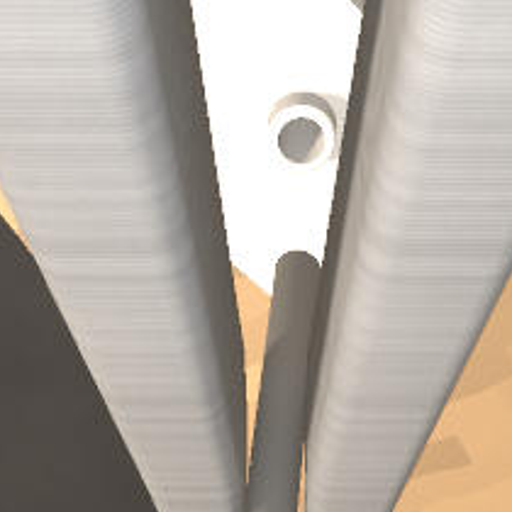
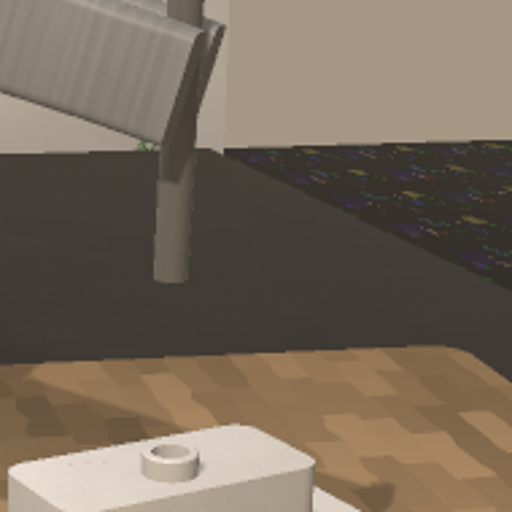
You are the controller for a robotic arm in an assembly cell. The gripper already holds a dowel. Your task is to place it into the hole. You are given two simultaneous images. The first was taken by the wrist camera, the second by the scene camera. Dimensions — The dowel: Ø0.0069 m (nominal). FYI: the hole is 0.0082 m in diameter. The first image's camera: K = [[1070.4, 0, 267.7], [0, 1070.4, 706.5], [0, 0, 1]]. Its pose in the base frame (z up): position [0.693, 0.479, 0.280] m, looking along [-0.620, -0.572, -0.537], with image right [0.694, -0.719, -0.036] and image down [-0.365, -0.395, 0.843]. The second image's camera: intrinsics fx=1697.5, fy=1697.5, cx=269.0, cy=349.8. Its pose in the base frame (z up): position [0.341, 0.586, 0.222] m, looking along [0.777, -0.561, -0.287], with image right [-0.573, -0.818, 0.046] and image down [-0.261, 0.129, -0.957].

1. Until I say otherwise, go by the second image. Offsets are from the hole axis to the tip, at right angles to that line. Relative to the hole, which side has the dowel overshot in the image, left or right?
Left

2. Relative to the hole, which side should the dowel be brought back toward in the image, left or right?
Right

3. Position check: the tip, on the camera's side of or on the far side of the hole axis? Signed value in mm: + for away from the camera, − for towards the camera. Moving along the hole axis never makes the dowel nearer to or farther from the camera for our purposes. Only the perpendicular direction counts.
0

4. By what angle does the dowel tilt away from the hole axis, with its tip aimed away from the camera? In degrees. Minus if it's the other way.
3

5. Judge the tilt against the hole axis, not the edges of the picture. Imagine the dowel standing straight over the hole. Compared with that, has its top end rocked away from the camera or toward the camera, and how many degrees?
Toward the camera, 3 degrees.

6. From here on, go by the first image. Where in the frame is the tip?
(297, 269)

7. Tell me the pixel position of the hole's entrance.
(301, 141)

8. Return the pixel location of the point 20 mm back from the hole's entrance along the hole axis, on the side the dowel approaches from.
(299, 210)

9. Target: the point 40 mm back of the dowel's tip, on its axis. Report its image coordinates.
(275, 467)

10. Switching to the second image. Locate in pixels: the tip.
(170, 277)

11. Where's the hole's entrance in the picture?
(170, 451)

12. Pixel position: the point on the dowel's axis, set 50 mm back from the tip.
(184, 28)

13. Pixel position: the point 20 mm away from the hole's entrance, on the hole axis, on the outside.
(173, 358)

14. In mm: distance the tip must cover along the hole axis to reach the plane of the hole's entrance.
37 mm

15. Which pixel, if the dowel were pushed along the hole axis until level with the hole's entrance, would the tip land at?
(165, 450)

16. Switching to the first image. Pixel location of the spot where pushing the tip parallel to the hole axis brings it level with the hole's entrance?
(302, 134)

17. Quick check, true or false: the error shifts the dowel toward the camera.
True

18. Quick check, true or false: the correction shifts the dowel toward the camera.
False
